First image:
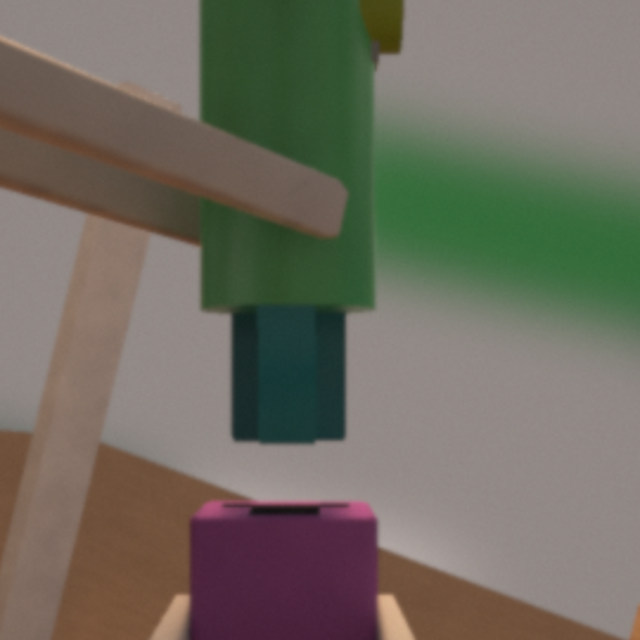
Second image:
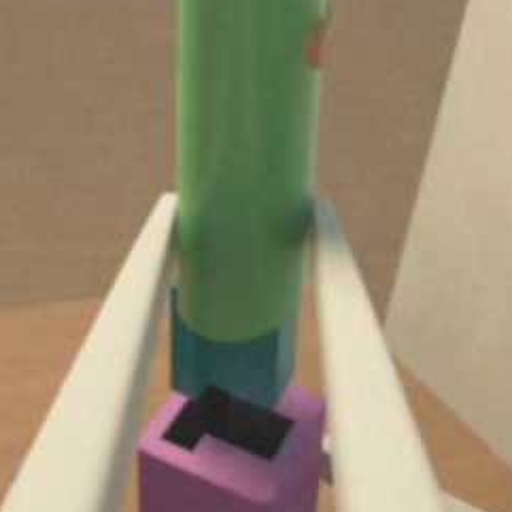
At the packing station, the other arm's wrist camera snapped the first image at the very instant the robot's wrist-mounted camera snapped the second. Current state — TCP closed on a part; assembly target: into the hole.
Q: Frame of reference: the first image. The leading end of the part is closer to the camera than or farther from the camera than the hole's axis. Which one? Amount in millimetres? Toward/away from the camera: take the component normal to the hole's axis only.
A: Closer, 0.3 mm
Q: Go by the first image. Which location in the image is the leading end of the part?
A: (288, 442)
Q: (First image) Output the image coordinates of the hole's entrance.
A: (285, 509)
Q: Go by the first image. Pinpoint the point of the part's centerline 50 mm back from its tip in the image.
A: (286, 93)
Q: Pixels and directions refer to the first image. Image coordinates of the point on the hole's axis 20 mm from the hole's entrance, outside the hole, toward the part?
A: (285, 368)
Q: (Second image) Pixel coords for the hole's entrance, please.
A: (234, 419)
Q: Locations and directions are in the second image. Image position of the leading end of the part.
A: (238, 376)
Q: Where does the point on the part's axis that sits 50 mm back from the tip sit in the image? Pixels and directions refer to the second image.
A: (248, 119)
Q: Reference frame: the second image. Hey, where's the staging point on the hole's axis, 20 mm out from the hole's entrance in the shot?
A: (238, 328)
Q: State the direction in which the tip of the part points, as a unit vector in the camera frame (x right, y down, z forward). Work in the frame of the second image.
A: [-0.03, 0.91, 0.42]
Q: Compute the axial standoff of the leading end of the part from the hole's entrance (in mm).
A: 9.5 mm
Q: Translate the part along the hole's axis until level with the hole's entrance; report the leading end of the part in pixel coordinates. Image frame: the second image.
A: (237, 418)
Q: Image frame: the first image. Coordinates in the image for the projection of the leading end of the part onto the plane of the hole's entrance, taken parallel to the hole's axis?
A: (288, 509)
